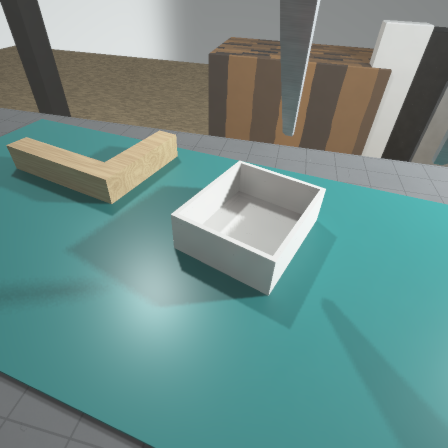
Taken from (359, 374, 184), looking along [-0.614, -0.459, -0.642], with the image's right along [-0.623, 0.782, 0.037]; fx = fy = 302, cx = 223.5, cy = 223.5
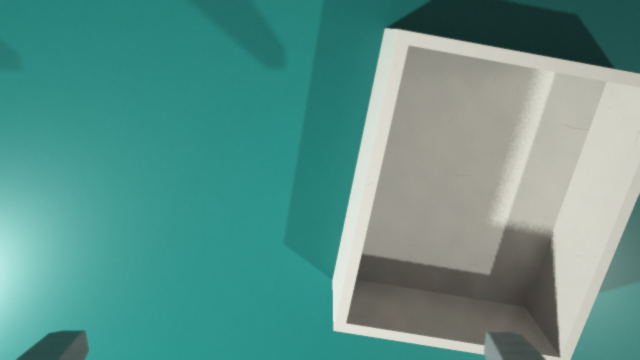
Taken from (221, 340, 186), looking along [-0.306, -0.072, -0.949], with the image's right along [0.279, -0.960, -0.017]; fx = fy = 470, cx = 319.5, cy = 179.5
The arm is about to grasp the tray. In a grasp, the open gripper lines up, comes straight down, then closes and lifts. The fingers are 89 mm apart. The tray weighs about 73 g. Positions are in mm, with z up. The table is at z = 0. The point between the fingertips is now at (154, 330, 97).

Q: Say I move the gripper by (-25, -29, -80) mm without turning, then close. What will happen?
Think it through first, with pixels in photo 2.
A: Open fingertips: (245, 283) and (465, 283)
Their height above the table: 18 mm
Way in: clear.
The fingers overlap it by 19 mm from their tips.
Width at the pads: 5 mm
Once gripped, the pads press on it head-on.
Weight: about 73 g
Center of mass: (472, 194), 63 mm horizontally from the middle of where it's gripped
The pads can hold that.
Answer: It's held firmly, and lifts cleanly.

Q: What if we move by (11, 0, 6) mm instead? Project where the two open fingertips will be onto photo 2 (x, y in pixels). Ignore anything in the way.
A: (81, 313) and (515, 315)

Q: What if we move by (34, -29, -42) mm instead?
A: (271, 180) and (579, 180)

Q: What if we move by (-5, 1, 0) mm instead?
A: (80, 356) and (472, 358)

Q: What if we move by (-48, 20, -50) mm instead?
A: (83, 344) and (335, 345)
